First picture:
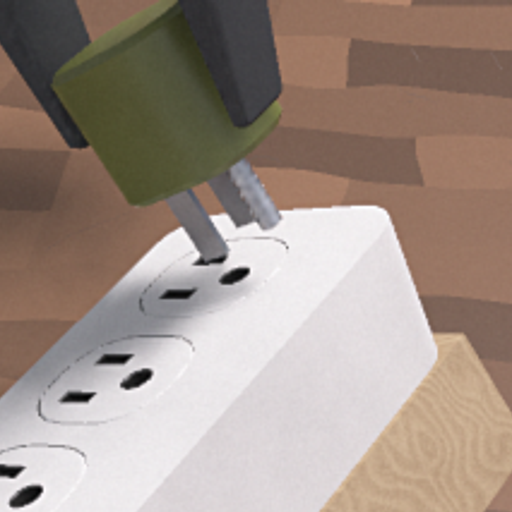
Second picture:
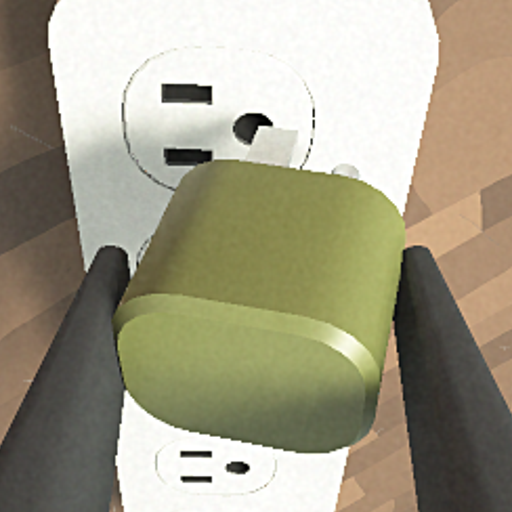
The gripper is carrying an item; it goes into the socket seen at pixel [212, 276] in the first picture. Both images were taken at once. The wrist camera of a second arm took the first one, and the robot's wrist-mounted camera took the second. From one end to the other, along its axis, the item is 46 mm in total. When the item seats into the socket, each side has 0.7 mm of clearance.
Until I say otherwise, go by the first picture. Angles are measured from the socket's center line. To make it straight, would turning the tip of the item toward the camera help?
No
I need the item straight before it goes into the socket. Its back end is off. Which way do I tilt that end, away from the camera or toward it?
Toward the camera.
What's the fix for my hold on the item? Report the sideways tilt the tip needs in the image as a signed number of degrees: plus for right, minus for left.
-9°
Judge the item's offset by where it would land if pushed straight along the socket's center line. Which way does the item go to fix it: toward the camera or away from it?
Away from the camera, 11 mm.
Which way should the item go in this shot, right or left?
It should go left.
